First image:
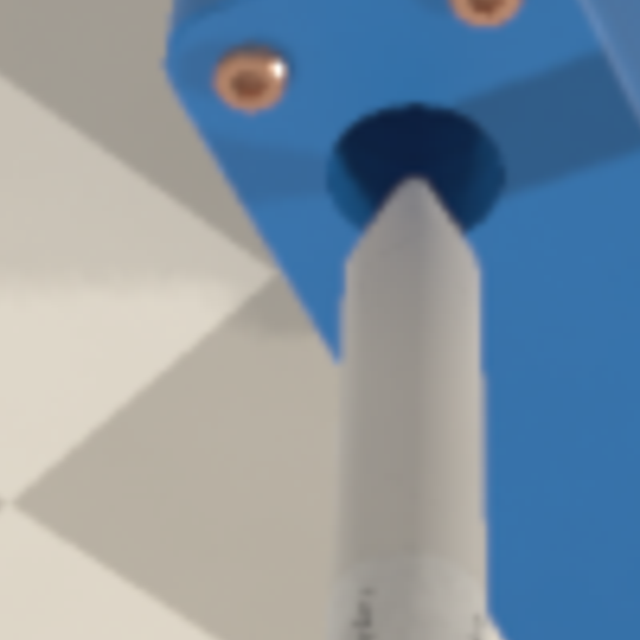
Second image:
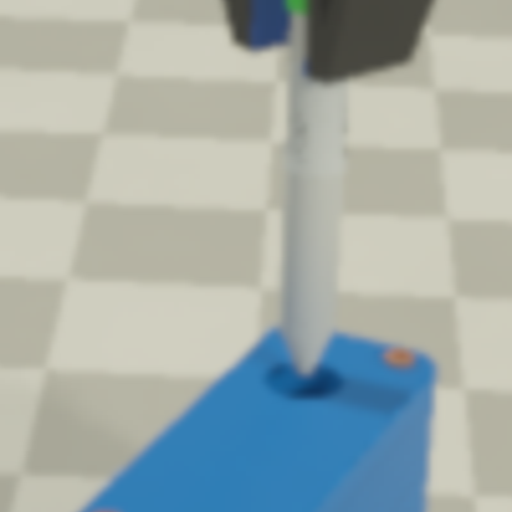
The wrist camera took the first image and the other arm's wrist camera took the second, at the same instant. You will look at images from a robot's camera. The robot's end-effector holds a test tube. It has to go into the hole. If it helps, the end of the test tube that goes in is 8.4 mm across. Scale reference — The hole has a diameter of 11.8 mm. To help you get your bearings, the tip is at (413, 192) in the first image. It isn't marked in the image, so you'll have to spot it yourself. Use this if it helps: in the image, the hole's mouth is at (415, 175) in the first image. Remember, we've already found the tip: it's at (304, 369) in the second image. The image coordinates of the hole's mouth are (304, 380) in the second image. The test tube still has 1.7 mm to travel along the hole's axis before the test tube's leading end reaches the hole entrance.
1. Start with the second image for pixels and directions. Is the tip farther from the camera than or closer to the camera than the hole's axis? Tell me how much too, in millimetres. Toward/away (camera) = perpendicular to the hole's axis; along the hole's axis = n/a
0.1 mm farther
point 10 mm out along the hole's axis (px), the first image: (413, 285)
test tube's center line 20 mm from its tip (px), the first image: (410, 432)
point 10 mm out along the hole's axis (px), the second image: (307, 318)
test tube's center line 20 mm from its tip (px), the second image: (310, 244)
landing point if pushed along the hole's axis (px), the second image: (304, 380)
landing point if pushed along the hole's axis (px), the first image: (413, 175)
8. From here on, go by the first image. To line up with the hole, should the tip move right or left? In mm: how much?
0.1 mm right
